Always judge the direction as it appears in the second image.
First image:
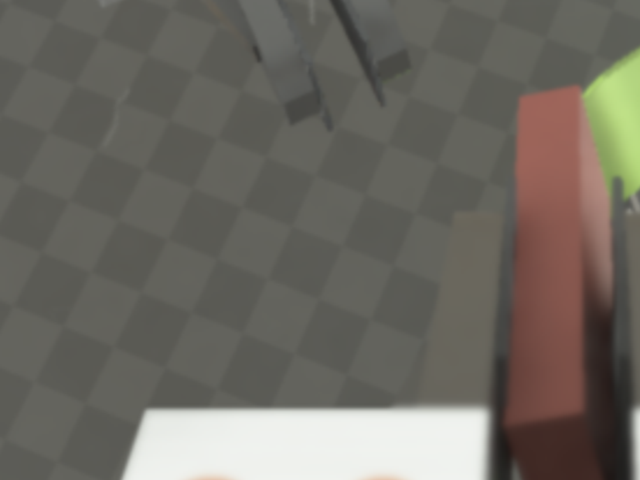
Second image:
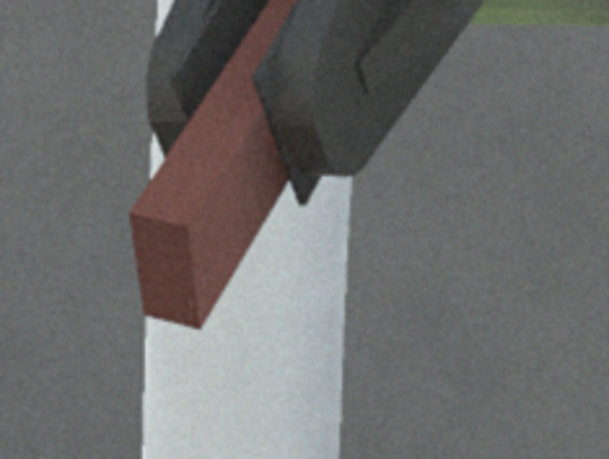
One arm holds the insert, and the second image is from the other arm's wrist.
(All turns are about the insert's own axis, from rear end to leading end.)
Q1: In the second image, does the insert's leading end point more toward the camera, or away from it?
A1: Toward
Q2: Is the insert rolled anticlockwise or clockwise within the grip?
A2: Clockwise
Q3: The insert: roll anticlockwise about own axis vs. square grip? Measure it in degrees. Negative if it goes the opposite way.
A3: -13
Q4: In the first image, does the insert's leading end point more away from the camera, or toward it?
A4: Away
